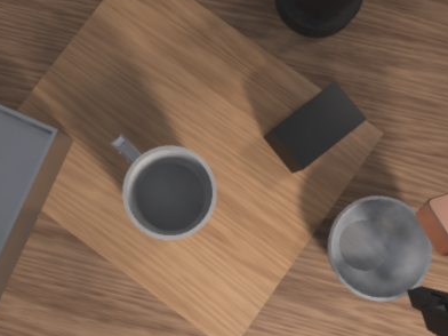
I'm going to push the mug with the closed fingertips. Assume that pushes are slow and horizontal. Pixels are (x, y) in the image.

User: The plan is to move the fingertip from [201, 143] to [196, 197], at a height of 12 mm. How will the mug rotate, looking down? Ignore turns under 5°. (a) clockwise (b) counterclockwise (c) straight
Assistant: a
